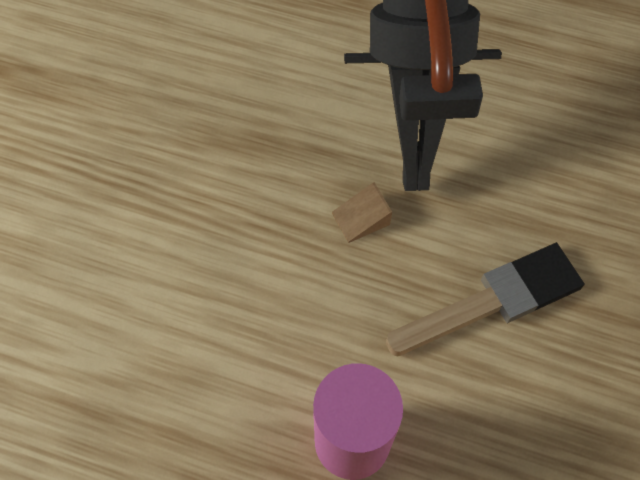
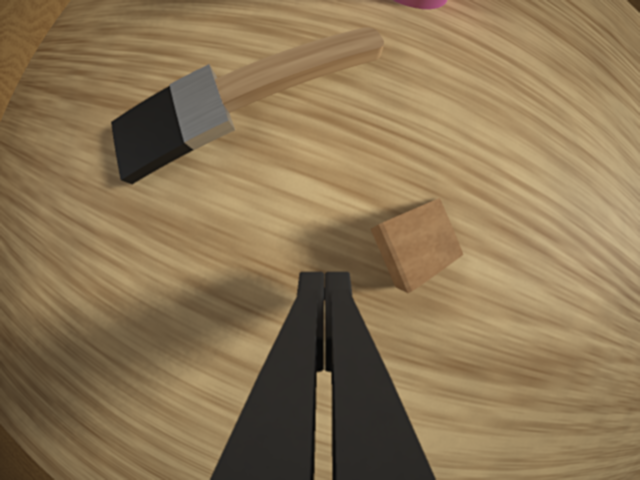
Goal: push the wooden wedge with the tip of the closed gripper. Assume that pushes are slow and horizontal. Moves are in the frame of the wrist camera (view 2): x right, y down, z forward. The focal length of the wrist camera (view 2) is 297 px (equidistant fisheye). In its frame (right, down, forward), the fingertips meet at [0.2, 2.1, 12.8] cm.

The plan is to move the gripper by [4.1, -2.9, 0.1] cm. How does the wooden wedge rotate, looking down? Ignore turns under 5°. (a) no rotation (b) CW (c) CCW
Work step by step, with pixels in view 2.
The push goes from [324, 289] to [416, 223].
In view 2, it goes mostly right.
The center of mass is at [413, 245]. Projected to the push's height, it's at [420, 245].
The push's line passes above the center of mass.
Pushing right, above the center of mass, turns it clockwise.
Answer: b
